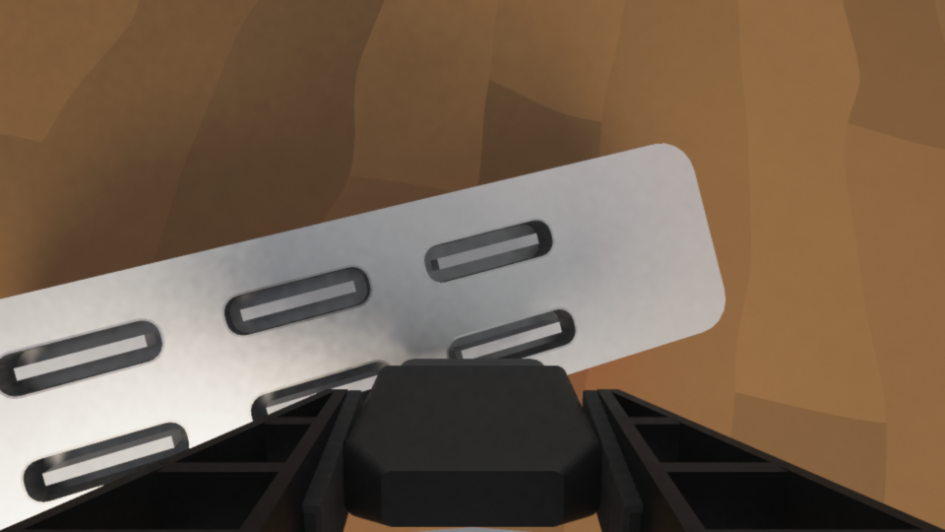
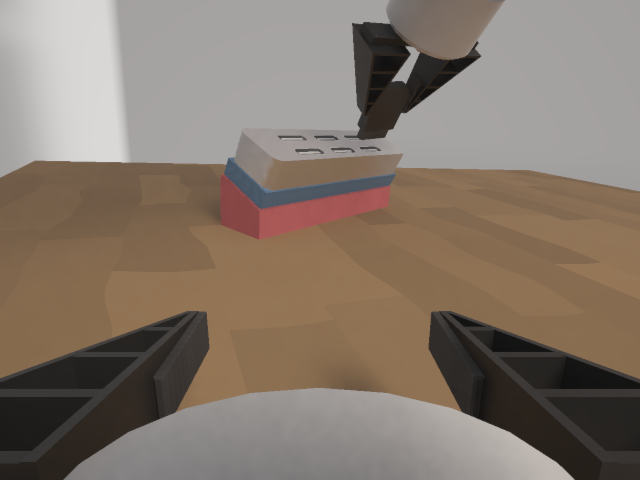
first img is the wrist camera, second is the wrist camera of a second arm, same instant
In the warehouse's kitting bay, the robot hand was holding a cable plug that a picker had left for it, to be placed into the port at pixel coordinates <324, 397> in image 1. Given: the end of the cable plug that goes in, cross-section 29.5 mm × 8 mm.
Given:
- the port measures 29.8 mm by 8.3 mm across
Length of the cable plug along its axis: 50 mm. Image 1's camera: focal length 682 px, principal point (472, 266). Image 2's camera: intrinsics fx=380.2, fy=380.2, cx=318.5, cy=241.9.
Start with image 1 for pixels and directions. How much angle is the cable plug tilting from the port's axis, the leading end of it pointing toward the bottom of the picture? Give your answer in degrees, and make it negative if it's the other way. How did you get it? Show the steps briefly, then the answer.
Leading end at (472, 378)
50 mm back along its center line: (472, 498)
If it were straight, that would be at (562, 425)
The difference has a component of 72.1 px toward the bottom of the picture
At about 8.1 px/mm, that's 72.1 / 8.1 = 8.9 mm
Its back end leans asin(8.9 / 50) = 10° that way, so its leading end points toward the top of the picture
Final answer: -10

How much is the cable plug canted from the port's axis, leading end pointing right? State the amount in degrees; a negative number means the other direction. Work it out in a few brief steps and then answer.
Leading end at (472, 378)
50 mm back along its center line: (472, 498)
If it were straight, that would be at (562, 425)
The difference has a component of 85.4 px left
At about 7.69 px/mm, that's 85.4 / 7.69 = 11.1 mm
Its back end leans asin(11.1 / 50) = 13° that way, so its leading end points right
Final answer: +13

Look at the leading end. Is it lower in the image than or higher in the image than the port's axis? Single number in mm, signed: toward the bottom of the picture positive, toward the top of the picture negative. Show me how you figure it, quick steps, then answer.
Leading end at (472, 378), port at (324, 397)
Gap along the axis ≈ 14.5 mm
Pushed straight in, it lands at (457, 370)
Its miss has a component of 23.2 px toward the top of the picture
Scale that way ≈ 4.73 px/mm
Offset = 23.2 / 4.73 = 4.9 mm
Final answer: -4.9

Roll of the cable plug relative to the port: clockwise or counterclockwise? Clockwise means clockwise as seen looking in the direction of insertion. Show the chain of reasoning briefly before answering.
Across its leading end, its midline runs from (397, 378) to (547, 378)
Matched to the port, that would run from (400, 395) to (545, 360)
So it's rolled about 14° clockwise
Final answer: Clockwise

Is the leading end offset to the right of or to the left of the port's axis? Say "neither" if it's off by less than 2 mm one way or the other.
Right
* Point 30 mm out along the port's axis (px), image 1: (327, 423)
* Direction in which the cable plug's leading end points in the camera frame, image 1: [0.00, -0.14, 0.99]
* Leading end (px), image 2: (371, 136)
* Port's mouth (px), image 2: (343, 150)
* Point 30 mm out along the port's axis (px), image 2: (358, 117)
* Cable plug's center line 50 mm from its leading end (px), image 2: (394, 84)
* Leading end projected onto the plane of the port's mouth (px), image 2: (364, 150)

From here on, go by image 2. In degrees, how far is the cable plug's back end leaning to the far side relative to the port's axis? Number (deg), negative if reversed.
-16

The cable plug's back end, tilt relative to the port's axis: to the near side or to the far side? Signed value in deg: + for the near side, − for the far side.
+16
